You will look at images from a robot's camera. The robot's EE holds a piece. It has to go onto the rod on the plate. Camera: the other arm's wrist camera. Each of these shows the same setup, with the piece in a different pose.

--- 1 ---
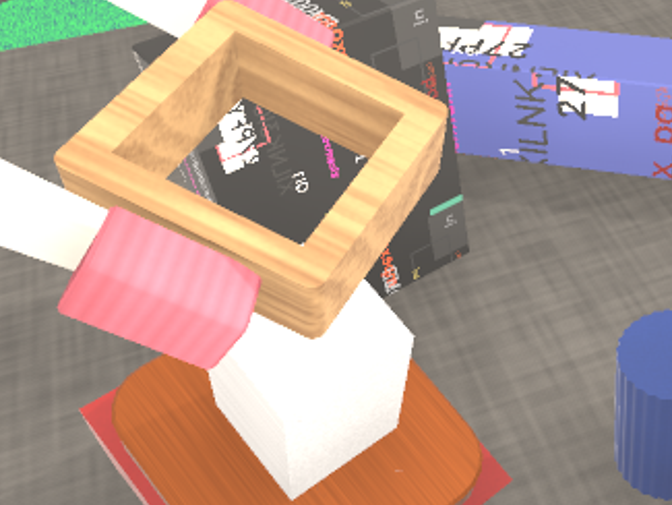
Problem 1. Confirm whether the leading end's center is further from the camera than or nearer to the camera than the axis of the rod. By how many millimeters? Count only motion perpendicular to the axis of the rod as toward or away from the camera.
further, 7.4 mm
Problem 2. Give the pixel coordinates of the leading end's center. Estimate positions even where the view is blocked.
(272, 193)
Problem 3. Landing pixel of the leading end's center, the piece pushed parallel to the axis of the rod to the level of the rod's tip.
(279, 281)
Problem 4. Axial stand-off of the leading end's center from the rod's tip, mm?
23.6 mm

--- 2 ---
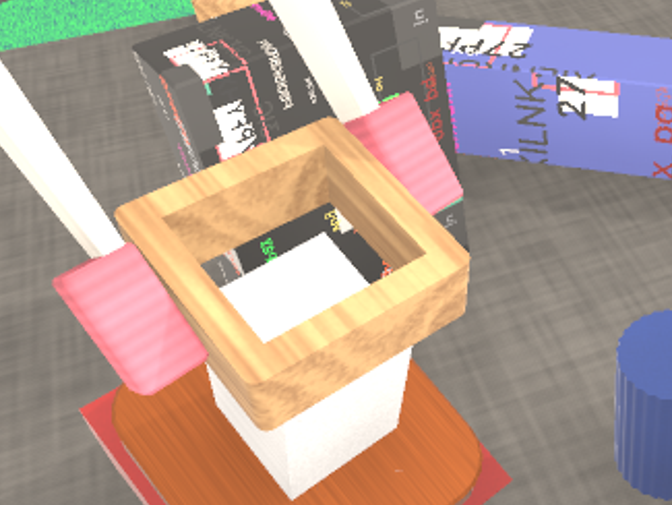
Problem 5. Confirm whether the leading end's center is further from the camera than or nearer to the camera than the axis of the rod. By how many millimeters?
nearer, 0.1 mm
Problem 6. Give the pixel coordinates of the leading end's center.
(304, 290)
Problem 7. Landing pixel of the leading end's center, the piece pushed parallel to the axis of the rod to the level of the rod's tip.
(305, 321)
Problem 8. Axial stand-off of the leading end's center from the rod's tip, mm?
9.8 mm

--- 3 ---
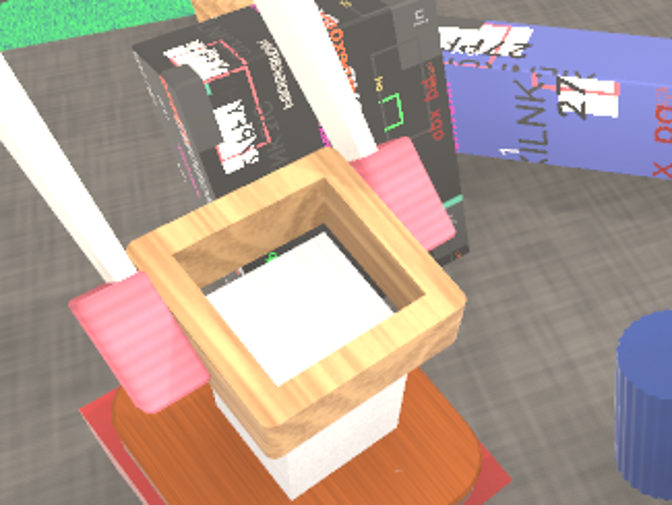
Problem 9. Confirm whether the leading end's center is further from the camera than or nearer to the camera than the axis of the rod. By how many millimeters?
further, 0.2 mm
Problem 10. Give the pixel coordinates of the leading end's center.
(304, 316)
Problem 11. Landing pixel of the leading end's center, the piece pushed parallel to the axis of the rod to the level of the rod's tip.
(304, 319)
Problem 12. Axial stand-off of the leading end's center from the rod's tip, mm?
1.2 mm

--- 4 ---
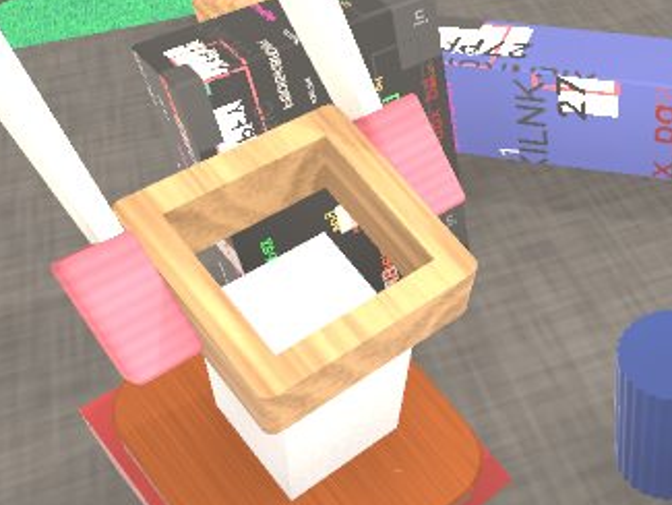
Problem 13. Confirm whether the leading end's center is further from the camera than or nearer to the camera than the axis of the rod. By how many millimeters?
0.0 mm
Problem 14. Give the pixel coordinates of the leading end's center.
(304, 284)
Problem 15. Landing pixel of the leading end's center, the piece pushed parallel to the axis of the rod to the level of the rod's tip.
(305, 320)
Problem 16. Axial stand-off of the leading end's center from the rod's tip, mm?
11.3 mm

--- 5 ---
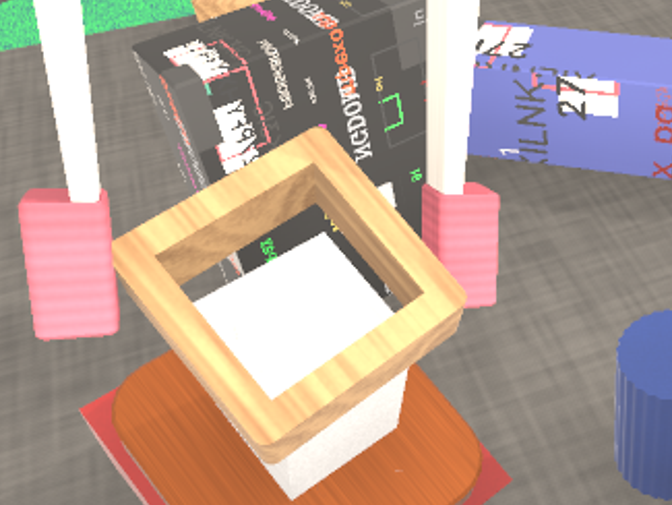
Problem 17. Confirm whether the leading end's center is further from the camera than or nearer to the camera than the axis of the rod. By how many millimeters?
nearer, 1.6 mm
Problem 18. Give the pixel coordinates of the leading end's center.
(297, 307)
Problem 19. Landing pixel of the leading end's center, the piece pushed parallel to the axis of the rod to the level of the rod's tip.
(298, 330)
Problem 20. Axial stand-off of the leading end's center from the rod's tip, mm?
7.2 mm

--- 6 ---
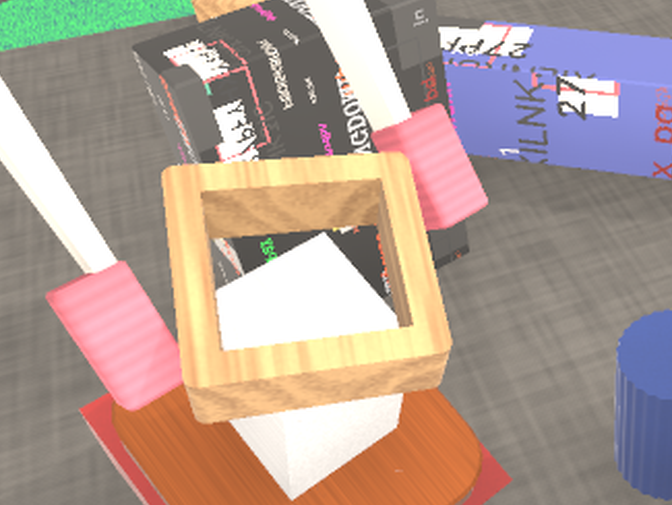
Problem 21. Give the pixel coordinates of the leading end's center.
(307, 301)
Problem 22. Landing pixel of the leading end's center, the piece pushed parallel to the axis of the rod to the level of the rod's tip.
(308, 321)
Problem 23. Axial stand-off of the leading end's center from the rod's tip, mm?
6.3 mm

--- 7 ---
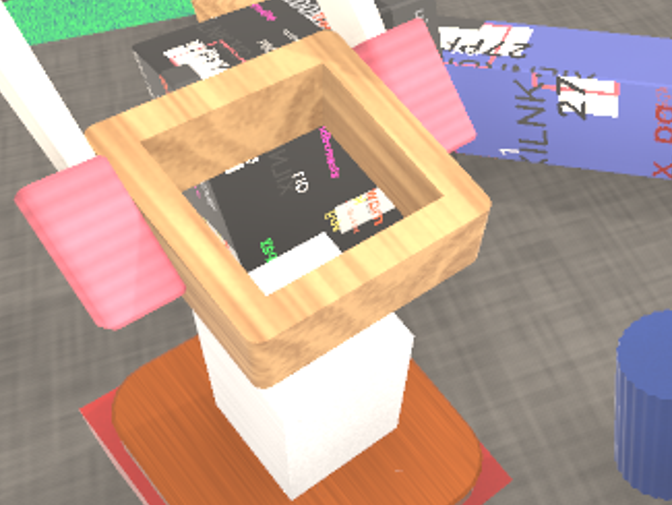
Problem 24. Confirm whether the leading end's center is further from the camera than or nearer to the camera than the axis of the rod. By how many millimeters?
further, 0.2 mm
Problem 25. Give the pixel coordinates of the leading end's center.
(299, 227)
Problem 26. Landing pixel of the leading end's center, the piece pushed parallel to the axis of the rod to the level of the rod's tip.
(302, 319)
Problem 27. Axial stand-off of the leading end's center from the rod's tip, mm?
25.9 mm

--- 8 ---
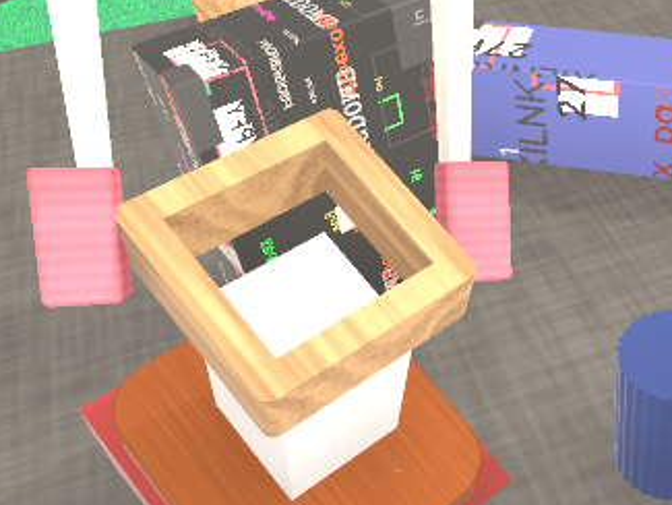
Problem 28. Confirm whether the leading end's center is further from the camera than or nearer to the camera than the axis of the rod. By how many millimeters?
0.0 mm
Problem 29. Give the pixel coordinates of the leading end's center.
(304, 287)
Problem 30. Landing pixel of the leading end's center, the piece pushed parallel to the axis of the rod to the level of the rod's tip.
(305, 321)
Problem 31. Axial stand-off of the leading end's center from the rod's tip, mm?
10.4 mm
